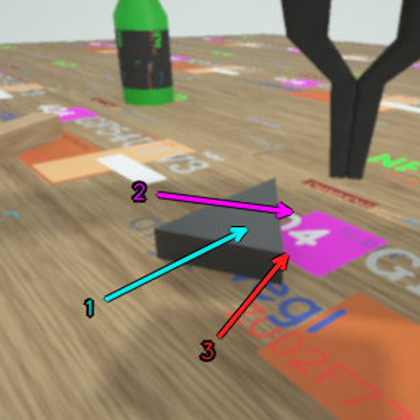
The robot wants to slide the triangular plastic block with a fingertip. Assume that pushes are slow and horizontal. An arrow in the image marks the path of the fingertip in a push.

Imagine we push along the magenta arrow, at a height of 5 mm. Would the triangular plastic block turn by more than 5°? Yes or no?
Yes
